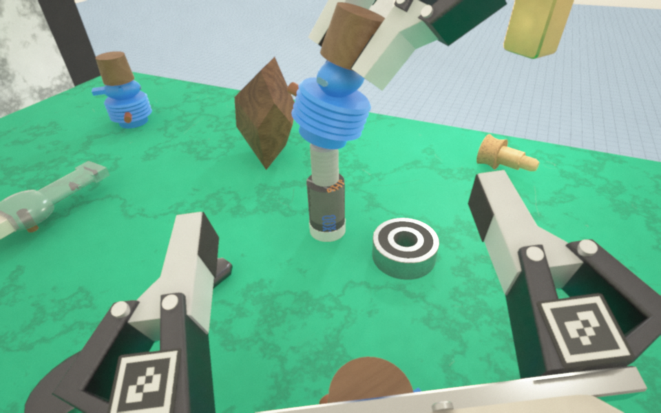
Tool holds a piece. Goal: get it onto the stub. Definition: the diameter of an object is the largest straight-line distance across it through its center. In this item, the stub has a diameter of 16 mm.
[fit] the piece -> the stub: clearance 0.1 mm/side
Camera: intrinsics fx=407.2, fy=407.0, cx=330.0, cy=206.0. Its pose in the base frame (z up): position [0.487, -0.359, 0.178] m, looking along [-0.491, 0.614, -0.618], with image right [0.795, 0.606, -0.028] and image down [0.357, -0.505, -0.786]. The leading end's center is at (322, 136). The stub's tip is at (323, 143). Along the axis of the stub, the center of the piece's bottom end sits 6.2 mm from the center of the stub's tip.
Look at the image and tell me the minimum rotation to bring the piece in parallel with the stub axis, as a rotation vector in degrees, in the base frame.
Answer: [13, -13, 0]
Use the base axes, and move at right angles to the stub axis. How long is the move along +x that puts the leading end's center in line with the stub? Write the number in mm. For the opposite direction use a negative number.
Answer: -1.6
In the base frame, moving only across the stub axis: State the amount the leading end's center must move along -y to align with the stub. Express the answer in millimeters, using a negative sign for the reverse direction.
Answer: -2.9
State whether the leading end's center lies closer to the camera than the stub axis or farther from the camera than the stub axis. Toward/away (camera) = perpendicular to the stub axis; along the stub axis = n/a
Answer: Closer
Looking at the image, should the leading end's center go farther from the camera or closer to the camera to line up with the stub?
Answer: Farther
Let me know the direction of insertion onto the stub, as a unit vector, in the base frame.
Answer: [0.00, 0.00, -1.00]
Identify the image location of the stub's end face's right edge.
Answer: (336, 142)
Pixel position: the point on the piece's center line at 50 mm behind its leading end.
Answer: (351, 45)
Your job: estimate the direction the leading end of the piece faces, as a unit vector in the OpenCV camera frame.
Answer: [-0.29, 0.77, 0.57]
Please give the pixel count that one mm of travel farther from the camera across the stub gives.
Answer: 0.9
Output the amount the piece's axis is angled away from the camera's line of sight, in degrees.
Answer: 64°
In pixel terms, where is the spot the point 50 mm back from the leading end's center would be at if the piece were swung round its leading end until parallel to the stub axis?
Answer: (318, 41)
